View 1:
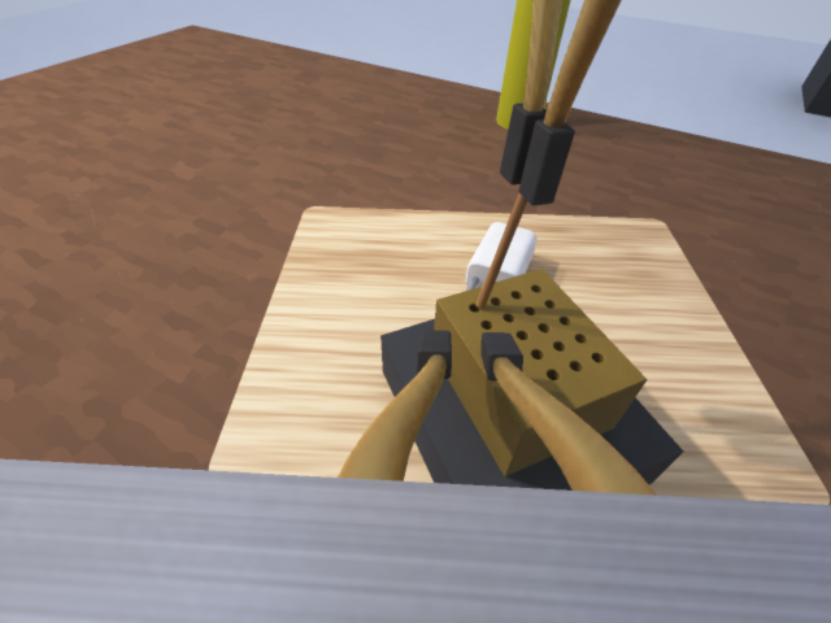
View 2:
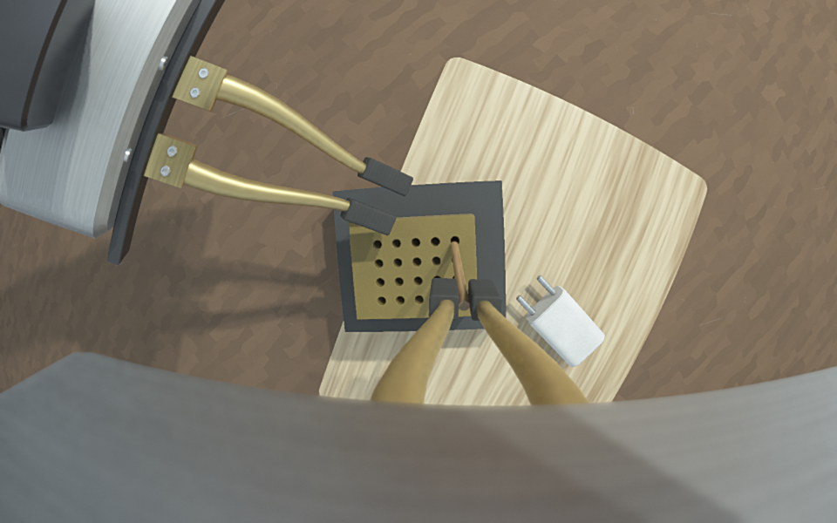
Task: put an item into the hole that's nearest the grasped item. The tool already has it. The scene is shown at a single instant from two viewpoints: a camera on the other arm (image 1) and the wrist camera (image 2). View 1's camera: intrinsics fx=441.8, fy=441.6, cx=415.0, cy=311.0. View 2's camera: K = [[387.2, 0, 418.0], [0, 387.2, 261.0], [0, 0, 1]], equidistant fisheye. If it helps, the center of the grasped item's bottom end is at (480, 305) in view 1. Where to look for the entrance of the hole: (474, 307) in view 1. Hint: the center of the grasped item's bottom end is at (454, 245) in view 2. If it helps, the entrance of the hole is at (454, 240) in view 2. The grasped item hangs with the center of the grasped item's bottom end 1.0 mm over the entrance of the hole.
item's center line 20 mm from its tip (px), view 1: (496, 264)
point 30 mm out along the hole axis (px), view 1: (484, 249)
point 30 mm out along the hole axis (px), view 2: (454, 247)
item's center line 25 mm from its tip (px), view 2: (457, 264)
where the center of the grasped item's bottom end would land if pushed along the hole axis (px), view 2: (454, 245)
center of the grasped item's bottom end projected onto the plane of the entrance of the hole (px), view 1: (480, 307)

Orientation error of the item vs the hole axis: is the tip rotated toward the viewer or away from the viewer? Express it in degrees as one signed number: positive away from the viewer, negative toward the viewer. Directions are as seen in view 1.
-11

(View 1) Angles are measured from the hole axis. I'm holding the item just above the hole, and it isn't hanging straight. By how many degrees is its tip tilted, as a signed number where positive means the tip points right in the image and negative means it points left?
-10°

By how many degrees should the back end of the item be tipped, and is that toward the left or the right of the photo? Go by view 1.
10°, toward the left.

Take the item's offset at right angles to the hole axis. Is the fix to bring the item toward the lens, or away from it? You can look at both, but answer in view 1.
Toward the lens, 1.0 mm.

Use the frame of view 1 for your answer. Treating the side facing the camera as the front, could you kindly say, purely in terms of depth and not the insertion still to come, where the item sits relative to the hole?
Behind it

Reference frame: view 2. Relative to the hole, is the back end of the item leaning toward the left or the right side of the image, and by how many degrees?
Toward the right side, 4 degrees

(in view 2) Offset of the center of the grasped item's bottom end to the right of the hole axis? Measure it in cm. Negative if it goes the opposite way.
-0.03
